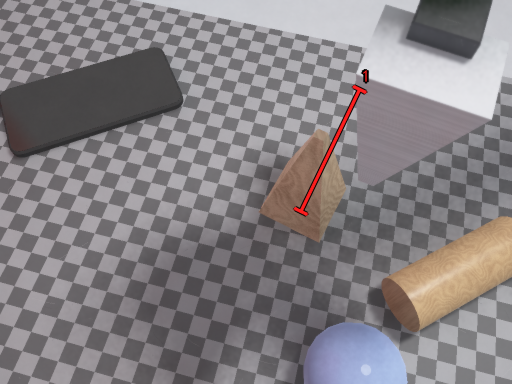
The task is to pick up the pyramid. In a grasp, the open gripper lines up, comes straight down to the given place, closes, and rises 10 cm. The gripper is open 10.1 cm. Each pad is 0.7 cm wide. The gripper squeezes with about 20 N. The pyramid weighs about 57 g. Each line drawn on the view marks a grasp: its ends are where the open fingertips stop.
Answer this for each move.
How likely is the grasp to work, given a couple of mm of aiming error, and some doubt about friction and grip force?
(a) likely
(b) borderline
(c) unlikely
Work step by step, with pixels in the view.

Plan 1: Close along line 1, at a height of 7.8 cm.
Open fingertips: (300, 211) and (359, 89)
Way in: clear.
The fingers overlap it by 0.9 cm from their tips.
Width at the pads: 1.4 cm
Once gripped, the pads press on it about 15° from head-on.
Weight: about 57 g
Center of mass: (307, 184), 0.6 cm horizontally from the middle of where it's gripped
The pads can hold that.
Answer: a
